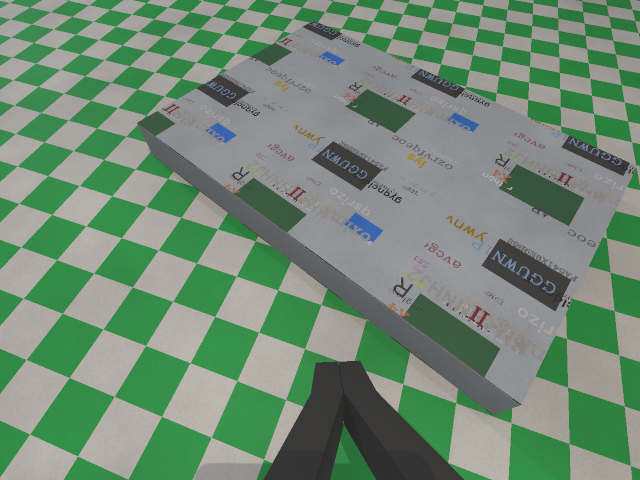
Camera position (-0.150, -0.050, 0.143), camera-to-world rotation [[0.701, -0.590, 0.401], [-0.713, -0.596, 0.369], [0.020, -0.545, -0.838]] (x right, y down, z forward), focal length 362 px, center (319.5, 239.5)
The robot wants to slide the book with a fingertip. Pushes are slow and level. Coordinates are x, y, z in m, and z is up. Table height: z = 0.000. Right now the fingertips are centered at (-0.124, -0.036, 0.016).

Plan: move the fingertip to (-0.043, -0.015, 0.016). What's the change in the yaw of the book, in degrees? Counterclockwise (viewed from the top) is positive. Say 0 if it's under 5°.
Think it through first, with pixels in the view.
The push goes from (338, 376) to (425, 208).
In the view, it goes mostly up.
The center of mass is at (376, 160). Projected to the push's height, it's at (378, 153).
The push's line passes right of the center of mass.
Pushing up, right of the center of mass, turns it counterclockwise.
Answer: 18

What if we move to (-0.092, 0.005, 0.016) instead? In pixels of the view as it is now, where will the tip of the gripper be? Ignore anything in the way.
(318, 245)

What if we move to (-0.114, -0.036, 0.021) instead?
(360, 349)

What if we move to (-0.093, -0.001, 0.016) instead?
(326, 256)

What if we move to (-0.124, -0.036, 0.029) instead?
(340, 366)
